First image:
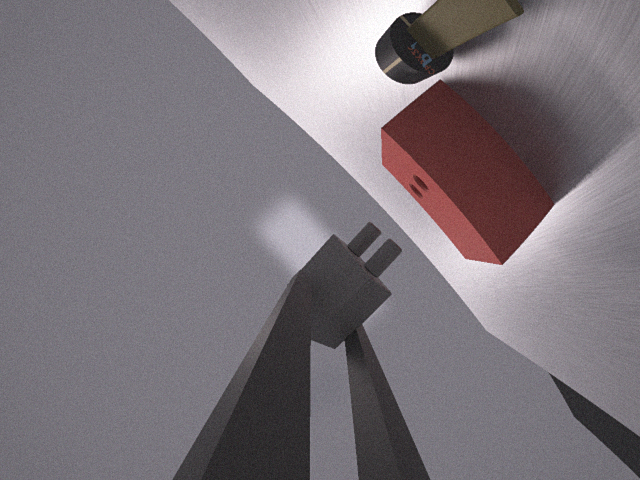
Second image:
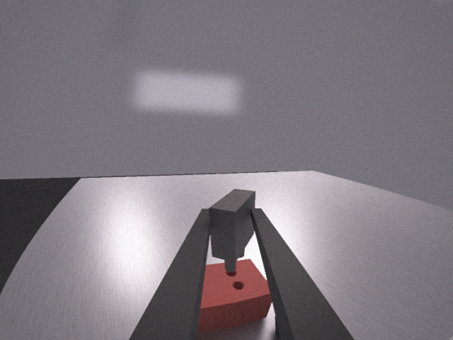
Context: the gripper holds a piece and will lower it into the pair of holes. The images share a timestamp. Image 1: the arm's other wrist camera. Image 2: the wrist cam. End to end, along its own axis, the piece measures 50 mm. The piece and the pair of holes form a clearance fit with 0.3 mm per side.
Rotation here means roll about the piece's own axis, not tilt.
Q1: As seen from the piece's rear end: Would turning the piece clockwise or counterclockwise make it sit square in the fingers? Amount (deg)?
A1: 25 deg counterclockwise

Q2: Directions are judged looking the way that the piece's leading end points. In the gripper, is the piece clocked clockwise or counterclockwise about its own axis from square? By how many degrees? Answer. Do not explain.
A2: 25 deg clockwise

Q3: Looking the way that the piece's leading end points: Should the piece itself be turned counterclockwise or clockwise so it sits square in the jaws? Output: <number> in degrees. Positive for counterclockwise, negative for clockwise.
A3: +25

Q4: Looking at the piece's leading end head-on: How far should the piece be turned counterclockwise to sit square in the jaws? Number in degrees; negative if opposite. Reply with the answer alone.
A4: -25

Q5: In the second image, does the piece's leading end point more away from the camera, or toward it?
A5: Away
